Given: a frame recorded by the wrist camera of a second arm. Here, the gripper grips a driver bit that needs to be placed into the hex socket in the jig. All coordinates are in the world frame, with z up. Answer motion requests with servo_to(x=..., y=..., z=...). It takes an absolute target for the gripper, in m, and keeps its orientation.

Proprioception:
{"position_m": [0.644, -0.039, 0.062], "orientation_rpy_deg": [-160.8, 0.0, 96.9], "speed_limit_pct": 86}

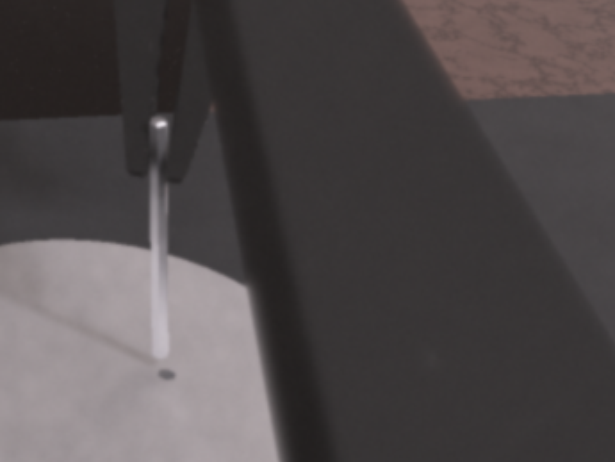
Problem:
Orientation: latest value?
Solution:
[-160.8, 0.0, 96.9]

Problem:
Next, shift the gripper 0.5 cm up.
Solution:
servo_to(x=0.644, y=-0.039, z=0.067)
